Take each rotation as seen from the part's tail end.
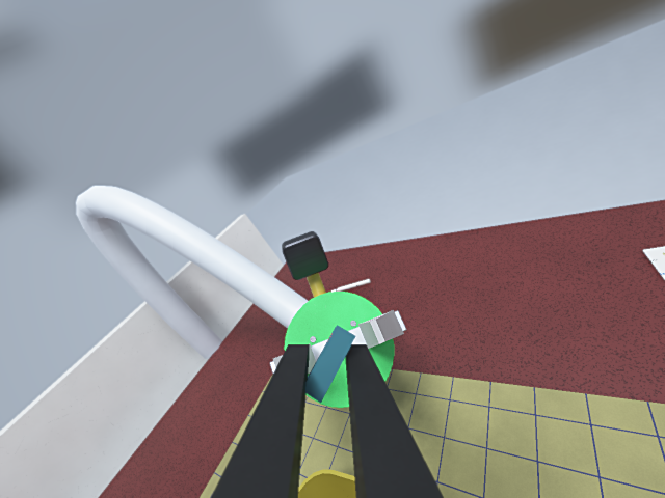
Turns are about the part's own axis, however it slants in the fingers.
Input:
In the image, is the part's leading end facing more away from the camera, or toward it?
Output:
away
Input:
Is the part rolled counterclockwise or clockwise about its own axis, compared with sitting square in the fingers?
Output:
clockwise
